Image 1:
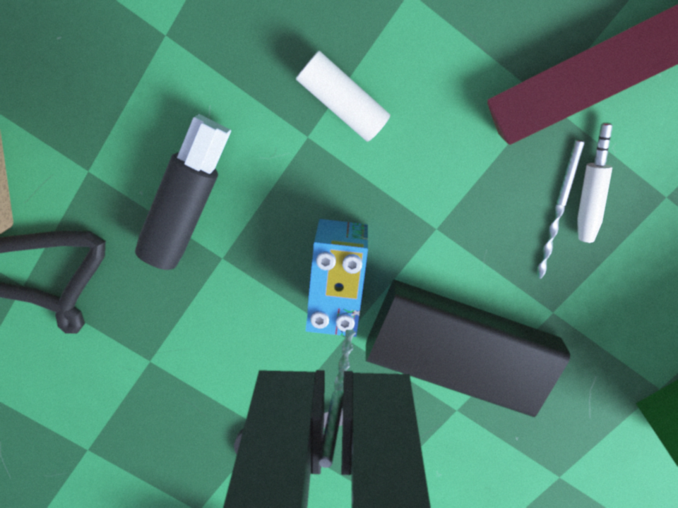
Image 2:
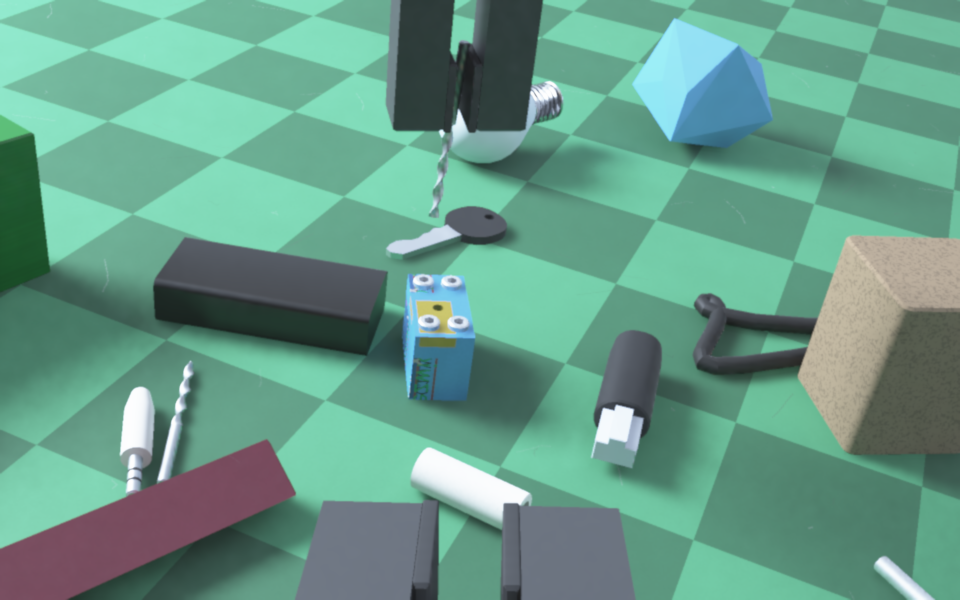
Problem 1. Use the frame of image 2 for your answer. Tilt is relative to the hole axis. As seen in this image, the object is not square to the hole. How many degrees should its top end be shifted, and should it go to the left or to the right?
4 degrees, to the left
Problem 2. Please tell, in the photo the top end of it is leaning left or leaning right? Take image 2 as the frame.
right
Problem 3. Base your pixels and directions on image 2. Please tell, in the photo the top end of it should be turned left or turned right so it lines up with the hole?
left
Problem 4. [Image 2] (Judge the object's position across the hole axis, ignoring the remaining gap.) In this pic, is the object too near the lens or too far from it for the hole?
Too near
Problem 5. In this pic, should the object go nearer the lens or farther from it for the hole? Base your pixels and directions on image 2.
Farther
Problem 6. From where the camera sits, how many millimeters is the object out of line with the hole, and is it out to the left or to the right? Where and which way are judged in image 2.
4 mm, to the left
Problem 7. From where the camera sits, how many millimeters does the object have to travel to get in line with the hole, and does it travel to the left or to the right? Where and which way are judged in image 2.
4 mm, to the right
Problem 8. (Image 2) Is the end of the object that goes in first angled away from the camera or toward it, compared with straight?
toward
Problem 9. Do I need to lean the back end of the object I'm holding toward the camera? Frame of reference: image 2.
Yes.
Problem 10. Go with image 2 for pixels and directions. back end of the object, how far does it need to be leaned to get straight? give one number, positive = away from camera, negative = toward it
-5°
